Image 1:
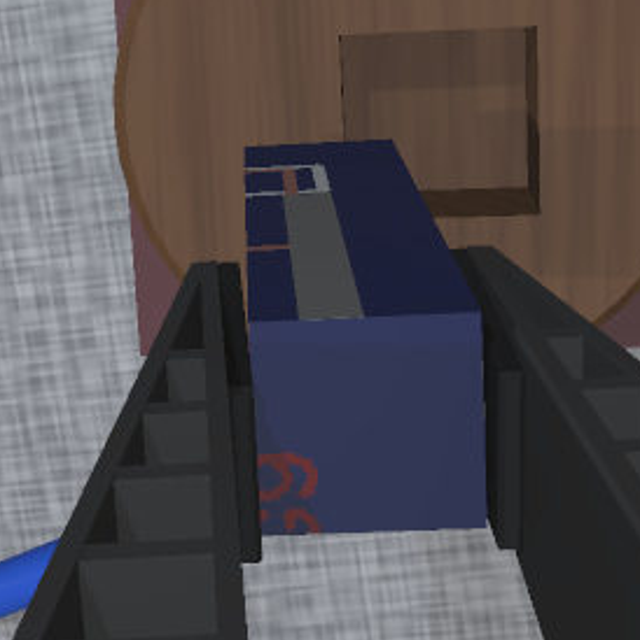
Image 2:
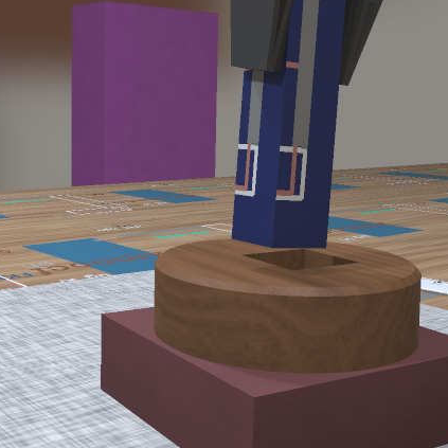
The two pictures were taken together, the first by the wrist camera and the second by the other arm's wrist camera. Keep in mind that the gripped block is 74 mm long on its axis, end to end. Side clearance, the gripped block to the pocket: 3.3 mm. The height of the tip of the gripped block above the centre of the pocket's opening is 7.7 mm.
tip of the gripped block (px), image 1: (320, 214)
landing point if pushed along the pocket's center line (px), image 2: (277, 269)
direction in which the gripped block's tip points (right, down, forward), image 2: [-0.07, 1.00, 0.03]
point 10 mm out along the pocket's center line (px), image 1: (444, 141)
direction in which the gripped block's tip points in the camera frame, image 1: [0.06, -0.18, 0.98]
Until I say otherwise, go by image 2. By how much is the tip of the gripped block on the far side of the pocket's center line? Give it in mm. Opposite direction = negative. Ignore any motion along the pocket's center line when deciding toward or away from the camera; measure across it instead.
-17.9
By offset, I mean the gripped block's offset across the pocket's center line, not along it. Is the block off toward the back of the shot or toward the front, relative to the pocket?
Toward the front
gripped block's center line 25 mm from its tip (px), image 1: (332, 266)
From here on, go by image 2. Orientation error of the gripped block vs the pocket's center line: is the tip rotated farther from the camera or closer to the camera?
closer
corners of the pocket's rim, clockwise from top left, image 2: (240, 255), (304, 248), (359, 262), (293, 270)
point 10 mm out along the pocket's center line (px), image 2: (300, 227)
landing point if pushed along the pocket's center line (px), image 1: (322, 199)
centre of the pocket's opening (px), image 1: (440, 125)
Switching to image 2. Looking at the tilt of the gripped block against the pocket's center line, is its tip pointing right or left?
left
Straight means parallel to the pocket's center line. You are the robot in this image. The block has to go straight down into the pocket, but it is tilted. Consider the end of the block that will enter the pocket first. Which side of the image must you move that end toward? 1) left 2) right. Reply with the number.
2
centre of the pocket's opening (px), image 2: (299, 258)
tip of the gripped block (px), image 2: (278, 243)
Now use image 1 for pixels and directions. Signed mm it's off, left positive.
15.6 mm
